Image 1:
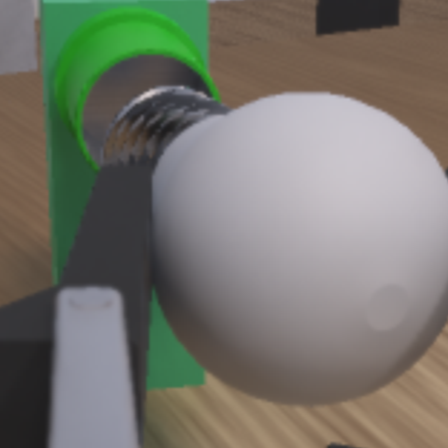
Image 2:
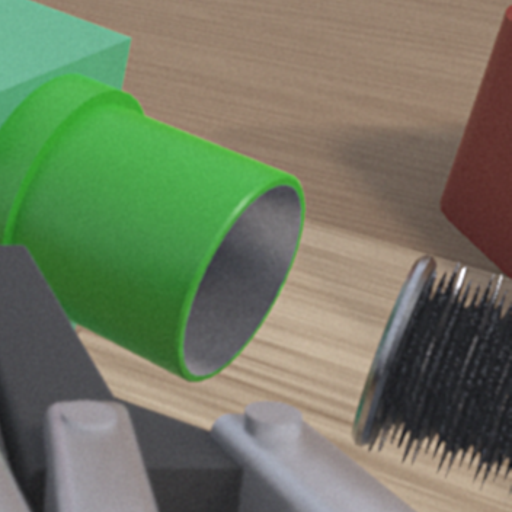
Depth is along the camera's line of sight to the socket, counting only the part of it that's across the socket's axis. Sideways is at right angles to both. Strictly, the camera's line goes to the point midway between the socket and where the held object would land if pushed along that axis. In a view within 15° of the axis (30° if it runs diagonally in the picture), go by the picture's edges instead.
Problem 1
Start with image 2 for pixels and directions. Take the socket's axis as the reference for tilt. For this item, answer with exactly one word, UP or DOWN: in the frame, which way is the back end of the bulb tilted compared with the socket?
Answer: UP
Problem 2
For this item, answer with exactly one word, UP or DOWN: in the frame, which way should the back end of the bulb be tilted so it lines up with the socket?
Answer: DOWN
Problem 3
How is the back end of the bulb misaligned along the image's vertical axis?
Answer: Tilted up
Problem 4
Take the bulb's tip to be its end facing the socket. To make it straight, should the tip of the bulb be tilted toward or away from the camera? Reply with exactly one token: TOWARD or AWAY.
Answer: AWAY
